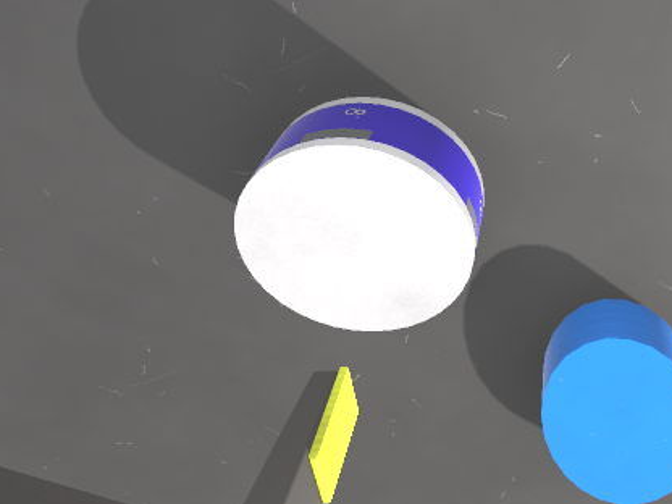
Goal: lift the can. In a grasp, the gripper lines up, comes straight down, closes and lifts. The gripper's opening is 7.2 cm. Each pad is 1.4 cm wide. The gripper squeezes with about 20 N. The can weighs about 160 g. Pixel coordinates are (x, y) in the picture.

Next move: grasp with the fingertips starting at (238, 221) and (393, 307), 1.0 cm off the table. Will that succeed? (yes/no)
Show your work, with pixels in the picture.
Way in: clear.
The fingers overlap it by 2.5 cm from their tips.
They meet a corner or a slope.
That's too steep for friction to hold.
Answer: no
